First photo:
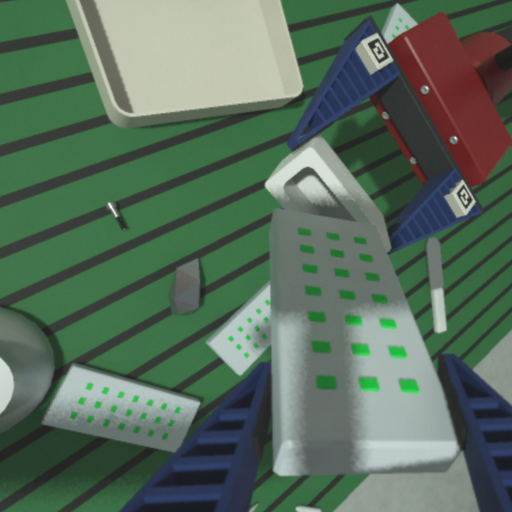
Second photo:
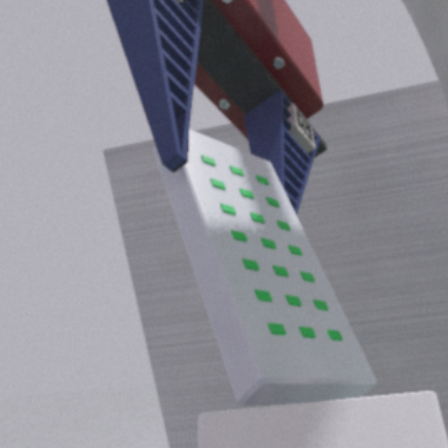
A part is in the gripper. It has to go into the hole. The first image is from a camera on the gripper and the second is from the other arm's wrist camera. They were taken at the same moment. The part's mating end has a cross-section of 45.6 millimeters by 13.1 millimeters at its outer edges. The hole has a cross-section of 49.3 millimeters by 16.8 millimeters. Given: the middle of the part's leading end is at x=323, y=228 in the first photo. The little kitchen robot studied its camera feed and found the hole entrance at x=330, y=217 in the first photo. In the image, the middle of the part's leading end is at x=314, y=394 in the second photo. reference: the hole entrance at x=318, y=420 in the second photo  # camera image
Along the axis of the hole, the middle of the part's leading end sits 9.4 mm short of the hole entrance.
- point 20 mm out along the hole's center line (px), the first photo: x=328, y=233
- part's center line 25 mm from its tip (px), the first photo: x=331, y=262
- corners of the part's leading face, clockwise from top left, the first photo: x=276, y=209, x=374, y=226, x=366, y=246, x=271, y=231
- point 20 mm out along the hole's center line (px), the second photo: x=310, y=356
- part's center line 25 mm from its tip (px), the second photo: x=285, y=324
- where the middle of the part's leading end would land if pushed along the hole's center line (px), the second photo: x=318, y=424
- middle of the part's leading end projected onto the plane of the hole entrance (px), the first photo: x=324, y=221

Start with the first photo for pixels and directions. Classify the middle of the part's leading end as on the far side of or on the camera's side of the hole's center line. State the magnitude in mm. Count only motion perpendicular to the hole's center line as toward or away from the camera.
2.2 mm to the far side

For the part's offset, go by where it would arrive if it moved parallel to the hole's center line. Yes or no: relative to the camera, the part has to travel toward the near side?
Yes

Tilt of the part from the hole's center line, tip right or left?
left

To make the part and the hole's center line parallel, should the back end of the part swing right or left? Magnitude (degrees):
10 degrees left

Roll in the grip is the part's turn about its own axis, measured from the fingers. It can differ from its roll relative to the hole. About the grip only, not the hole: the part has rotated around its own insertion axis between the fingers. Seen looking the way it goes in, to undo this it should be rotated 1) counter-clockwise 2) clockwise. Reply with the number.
1

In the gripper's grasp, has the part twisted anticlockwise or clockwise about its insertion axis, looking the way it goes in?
Clockwise

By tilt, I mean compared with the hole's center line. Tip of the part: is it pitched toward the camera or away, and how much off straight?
Toward, 10°

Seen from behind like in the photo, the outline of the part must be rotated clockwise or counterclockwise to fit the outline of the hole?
clockwise

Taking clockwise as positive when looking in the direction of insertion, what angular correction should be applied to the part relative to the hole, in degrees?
37°
